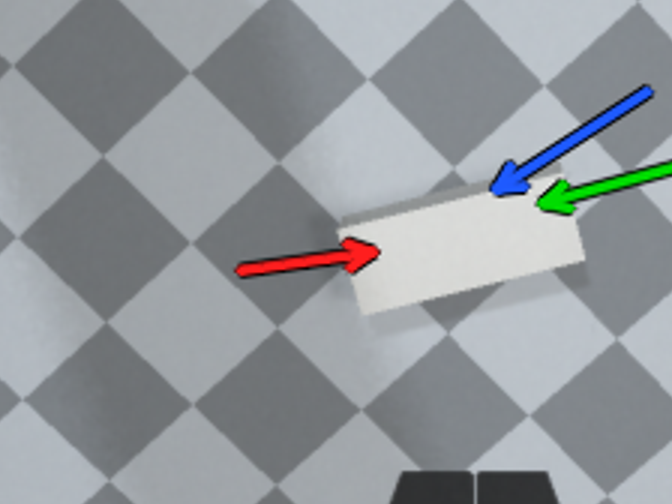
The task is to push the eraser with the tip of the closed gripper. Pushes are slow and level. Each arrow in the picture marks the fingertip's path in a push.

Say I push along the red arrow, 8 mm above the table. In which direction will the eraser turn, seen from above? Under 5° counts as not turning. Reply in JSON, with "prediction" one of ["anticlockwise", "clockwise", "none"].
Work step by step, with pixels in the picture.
The push goes from (241, 270) to (372, 252).
In the picture, it goes mostly right.
The center of mass is at (462, 237).
The push's line passes through the center of mass.
Pushing right, through the center of mass, slides it with almost no turn.
Answer: {"prediction": "none"}
